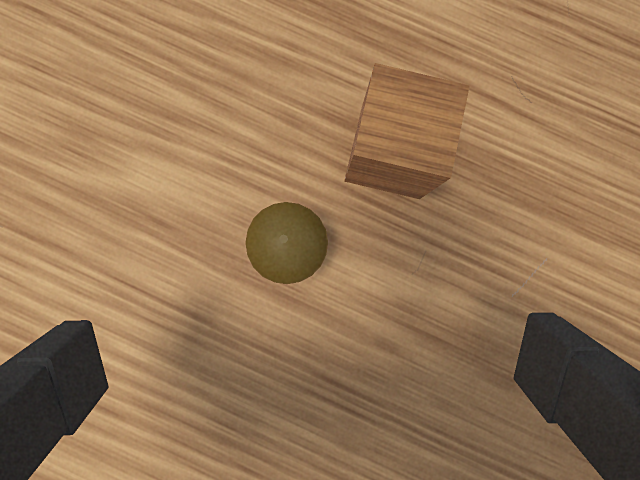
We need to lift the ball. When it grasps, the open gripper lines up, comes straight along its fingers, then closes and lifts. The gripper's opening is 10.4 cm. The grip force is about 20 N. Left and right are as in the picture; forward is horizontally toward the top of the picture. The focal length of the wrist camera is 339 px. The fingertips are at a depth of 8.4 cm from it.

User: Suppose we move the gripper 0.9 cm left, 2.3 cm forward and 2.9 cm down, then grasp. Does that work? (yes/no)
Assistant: no

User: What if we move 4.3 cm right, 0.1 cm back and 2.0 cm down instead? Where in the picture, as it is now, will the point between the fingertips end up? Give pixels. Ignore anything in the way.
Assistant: (452, 338)
